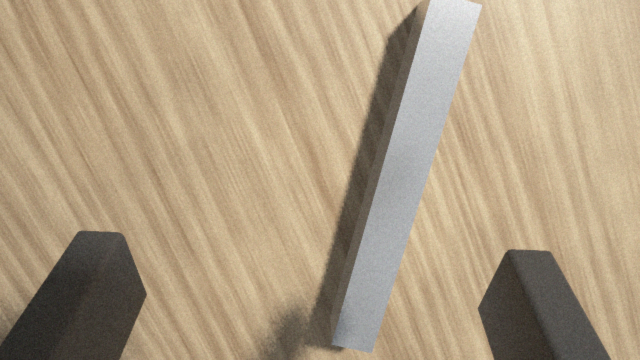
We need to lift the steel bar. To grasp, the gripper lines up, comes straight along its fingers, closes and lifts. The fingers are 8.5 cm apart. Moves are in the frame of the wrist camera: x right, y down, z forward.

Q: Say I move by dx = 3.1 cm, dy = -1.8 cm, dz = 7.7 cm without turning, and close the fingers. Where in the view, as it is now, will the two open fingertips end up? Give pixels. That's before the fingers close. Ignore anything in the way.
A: (289, 186) and (484, 195)

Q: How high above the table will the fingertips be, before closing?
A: 1.5 cm

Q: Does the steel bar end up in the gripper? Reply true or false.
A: true
